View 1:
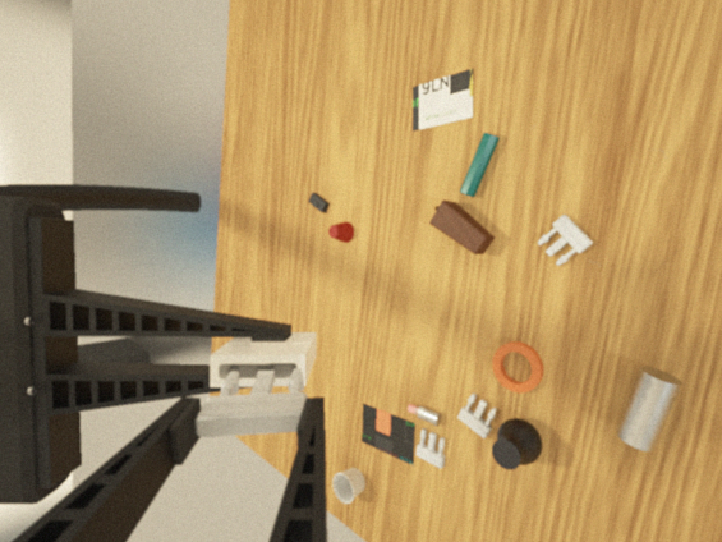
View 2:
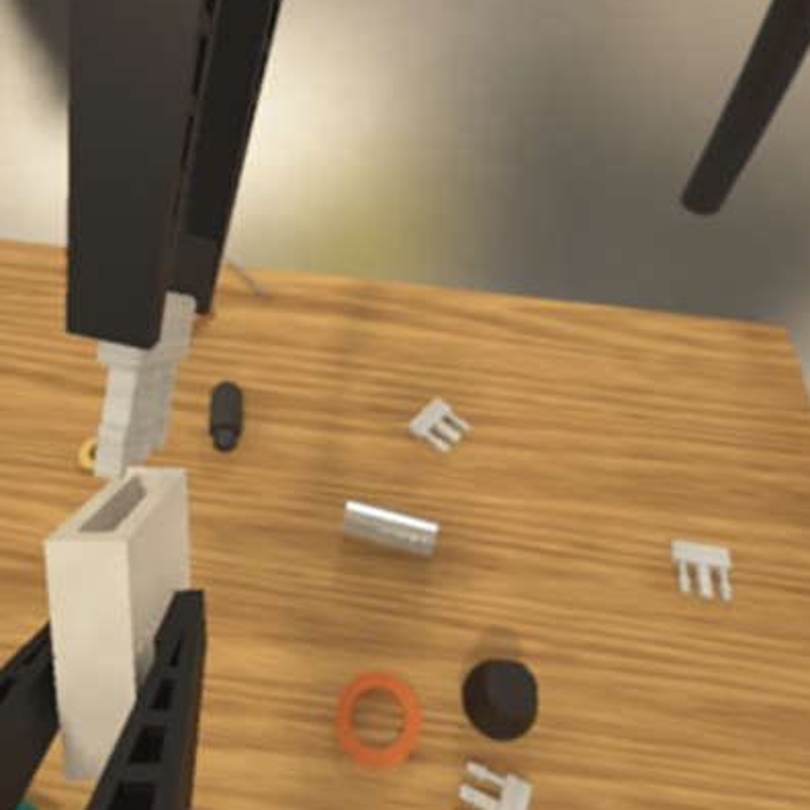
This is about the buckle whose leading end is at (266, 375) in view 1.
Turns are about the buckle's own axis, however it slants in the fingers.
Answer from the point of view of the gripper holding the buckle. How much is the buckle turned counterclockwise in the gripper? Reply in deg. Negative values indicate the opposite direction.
-1
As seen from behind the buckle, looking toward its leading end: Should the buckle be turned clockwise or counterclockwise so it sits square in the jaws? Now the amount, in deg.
counterclockwise, 1°
